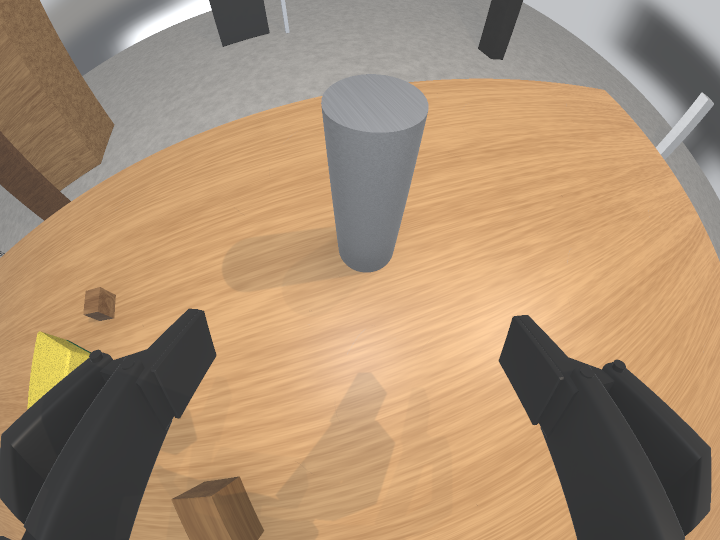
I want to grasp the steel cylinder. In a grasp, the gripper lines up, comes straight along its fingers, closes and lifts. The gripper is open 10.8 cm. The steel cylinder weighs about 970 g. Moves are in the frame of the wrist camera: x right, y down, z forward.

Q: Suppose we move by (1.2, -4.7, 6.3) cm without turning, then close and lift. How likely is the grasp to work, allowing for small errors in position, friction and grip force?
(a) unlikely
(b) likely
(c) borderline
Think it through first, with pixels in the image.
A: Open fingertips: (283, 228) and (472, 233)
Their height above the table: 3.6 cm
Way in: clear.
The fingers overlap it by 2.6 cm from their tips.
Width at the pads: 3.7 cm
Once gripped, the pads press on it about 5° from head-on.
Weight: about 970 g
Center of mass: (369, 195)
The pads can hold that.
Answer: b
